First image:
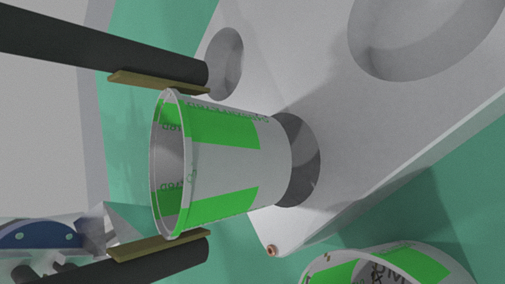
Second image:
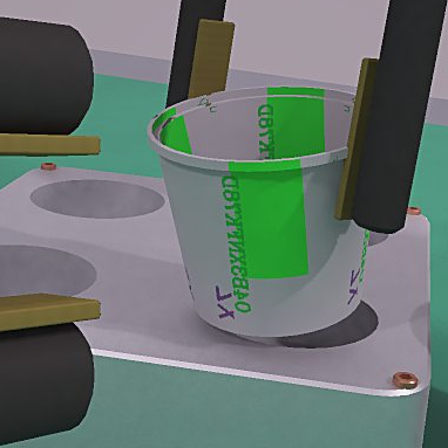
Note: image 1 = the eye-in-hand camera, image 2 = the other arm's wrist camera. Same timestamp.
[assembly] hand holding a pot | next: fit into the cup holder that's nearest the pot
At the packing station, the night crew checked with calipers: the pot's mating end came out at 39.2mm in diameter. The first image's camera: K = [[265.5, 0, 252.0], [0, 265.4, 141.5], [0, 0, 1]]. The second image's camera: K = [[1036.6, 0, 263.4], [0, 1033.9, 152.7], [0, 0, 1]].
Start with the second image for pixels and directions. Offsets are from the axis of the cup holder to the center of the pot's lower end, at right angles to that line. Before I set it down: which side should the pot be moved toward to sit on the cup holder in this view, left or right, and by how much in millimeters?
Right, 3.6 millimeters
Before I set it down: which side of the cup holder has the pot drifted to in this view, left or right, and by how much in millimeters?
Left, 3.6 millimeters
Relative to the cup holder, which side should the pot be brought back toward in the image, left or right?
Right
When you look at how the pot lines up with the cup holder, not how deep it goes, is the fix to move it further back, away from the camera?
Yes
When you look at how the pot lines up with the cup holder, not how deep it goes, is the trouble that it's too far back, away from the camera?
No
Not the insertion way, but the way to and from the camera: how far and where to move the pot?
3.9 mm farther from the camera
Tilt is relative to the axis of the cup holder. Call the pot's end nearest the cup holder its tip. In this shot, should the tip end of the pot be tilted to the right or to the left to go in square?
It should be tilted to the left.
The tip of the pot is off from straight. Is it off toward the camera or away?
away
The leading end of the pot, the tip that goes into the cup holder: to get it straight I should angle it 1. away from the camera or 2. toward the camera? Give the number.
2
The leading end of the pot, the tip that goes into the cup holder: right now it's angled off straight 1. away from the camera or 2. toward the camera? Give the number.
1
